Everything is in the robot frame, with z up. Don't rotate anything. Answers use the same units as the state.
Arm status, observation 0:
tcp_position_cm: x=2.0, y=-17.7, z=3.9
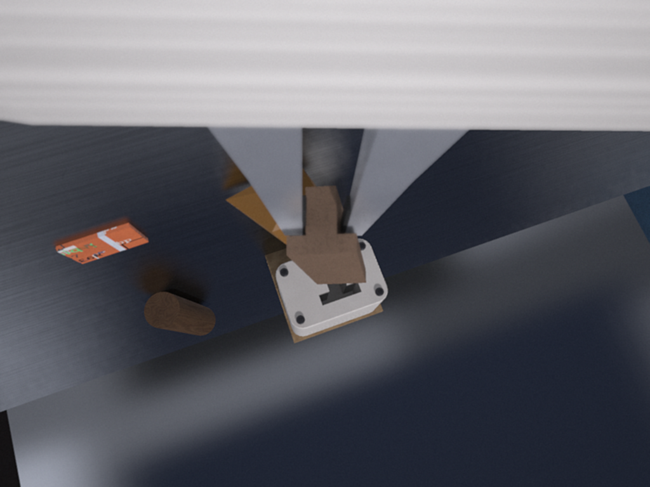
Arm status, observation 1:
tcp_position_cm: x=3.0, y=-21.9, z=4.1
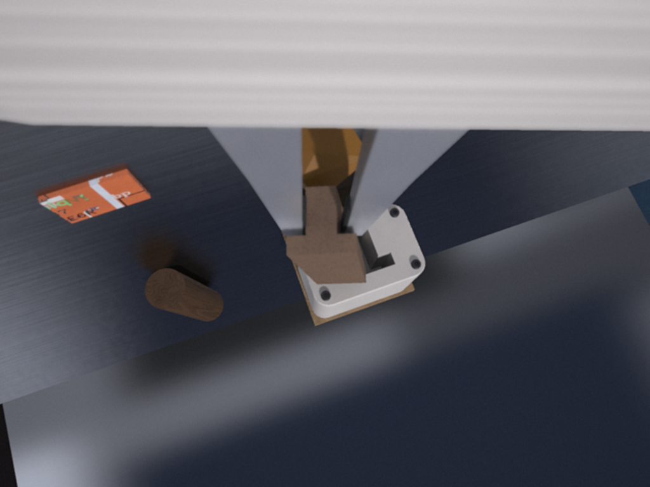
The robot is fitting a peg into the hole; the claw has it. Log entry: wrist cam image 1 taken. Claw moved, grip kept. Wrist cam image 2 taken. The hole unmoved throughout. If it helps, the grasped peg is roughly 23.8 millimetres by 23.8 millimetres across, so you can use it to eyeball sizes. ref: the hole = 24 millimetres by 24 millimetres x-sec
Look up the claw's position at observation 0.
x=2.0, y=-17.7, z=3.9
